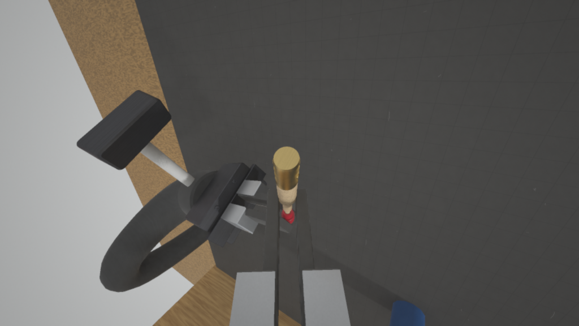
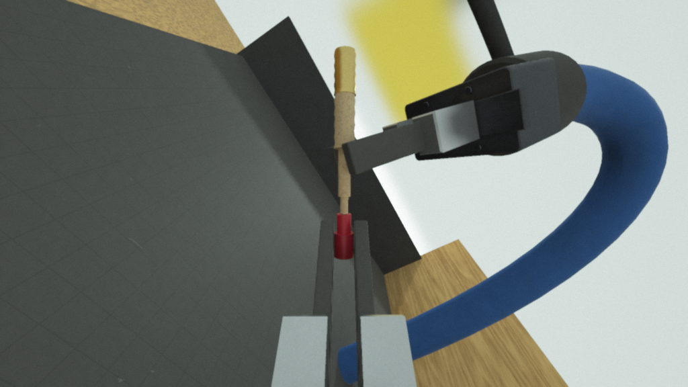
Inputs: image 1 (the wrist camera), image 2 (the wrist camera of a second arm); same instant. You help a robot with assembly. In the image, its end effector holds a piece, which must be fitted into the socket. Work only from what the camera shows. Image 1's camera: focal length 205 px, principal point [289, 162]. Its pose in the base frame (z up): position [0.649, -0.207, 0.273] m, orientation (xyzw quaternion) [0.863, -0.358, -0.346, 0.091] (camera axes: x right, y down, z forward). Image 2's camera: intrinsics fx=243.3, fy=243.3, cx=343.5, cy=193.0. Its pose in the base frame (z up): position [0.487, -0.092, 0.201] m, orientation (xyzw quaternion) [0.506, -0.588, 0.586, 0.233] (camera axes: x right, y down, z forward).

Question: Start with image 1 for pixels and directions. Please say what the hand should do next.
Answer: It's lined up and straight, so slide it straight in.
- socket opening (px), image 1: [287, 211]
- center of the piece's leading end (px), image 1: [287, 211]
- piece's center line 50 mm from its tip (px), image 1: [287, 188]
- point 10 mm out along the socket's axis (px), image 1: [287, 207]
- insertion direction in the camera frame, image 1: [0.01, 0.48, 0.88]
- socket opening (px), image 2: [343, 214]
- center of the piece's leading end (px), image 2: [344, 213]
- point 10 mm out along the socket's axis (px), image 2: [343, 195]
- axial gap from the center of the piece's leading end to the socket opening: 0.2 mm
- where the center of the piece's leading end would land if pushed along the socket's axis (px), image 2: [344, 213]
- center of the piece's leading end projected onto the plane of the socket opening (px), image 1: [287, 211]
